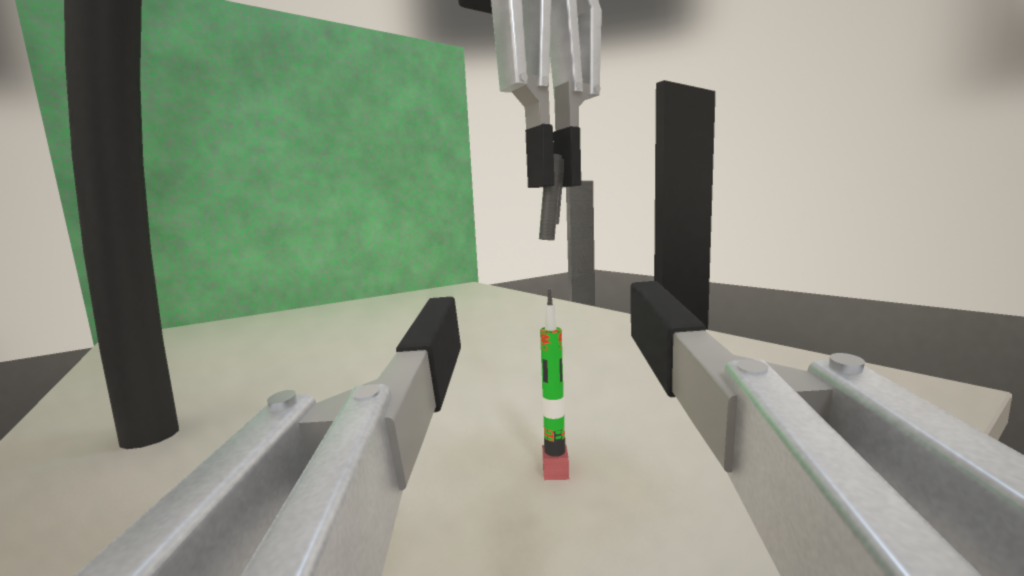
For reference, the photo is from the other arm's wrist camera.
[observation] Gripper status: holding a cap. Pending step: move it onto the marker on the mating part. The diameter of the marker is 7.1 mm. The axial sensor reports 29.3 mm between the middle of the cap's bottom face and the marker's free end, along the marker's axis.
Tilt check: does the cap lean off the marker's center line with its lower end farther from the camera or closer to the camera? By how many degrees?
Closer, 5°
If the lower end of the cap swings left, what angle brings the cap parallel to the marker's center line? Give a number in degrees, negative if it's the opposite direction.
-7
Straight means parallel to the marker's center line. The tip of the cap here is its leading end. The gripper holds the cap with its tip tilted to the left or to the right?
The tip is tilted to the left.
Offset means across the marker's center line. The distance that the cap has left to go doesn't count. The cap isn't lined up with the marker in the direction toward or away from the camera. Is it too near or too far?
Too far
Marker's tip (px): [549, 288]
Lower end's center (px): [546, 239]
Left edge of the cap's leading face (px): [538, 239]
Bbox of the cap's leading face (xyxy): [538, 239, 554, 240]
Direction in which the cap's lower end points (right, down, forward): [-0.08, 0.99, 0.09]
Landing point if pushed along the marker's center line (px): [548, 285]
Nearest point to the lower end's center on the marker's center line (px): [547, 241]
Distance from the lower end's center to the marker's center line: 11.2 mm
